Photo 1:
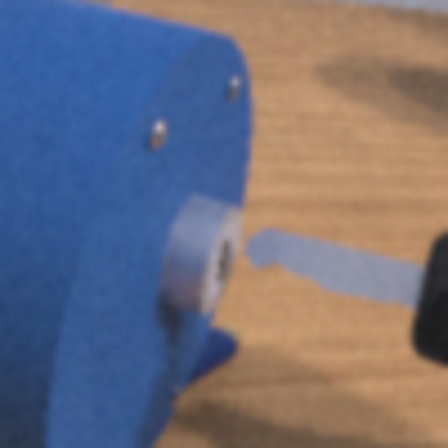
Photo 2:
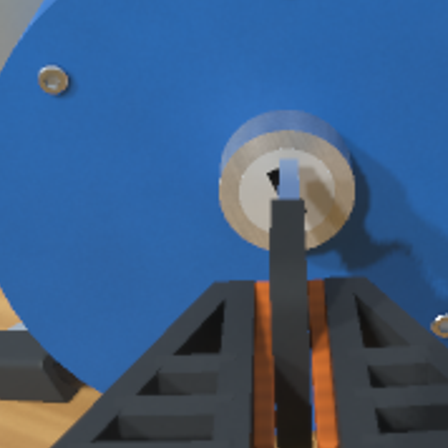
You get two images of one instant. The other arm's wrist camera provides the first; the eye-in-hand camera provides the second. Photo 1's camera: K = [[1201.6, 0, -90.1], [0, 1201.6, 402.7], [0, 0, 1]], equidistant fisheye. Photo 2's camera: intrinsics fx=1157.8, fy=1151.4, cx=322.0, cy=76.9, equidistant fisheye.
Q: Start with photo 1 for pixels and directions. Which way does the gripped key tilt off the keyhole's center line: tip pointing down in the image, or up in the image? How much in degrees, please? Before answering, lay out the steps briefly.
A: Tip at (246, 247)
30 mm back along its center line: (407, 286)
If it were straight, that would be at (404, 298)
The difference has a component of 12.2 px up in the image
At about 5.73 px/mm, that's 12.2 / 5.73 = 2.1 mm
Its back end leans asin(2.1 / 30) = 4° that way, so its tip points down in the image
Answer: 4° down

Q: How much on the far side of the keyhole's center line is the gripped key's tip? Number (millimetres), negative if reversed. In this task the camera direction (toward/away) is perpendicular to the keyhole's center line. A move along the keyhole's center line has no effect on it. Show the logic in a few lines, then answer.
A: Photo 1: tip at (246, 247), keyhole at (222, 262)
Photo 2: tip at (289, 179), keyhole at (287, 192)
Let g be the gap along the axis, d the offset away from photo 1's camera, and s the offset downward in photo 1
s ≈ -3.9 mm
In photo 1 it looks 3.5 mm out along the axis: 0.97 g + 0.24 d = 3.5
In photo 2 it looks 0.5 mm across the axis (right is positive): 1.0 d - 0.03 s = 0.5
Solving: g = 3.5 mm, d = 0.4 mm
Answer: +0.4

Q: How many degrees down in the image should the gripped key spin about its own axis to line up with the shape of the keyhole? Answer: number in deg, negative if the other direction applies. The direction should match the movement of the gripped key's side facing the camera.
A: +22
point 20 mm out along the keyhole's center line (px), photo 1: (325, 295)
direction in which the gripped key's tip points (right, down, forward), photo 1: [-0.85, -0.26, 0.46]
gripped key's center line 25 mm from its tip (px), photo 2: (290, 250)
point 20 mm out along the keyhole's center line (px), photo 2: (290, 257)
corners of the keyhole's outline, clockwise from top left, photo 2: (266, 173), (284, 165), (307, 212), (290, 219)
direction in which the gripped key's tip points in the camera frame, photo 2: [-0.03, -0.28, 0.96]
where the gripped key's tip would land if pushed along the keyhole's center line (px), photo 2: (289, 169)
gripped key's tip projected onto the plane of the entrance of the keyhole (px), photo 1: (228, 241)
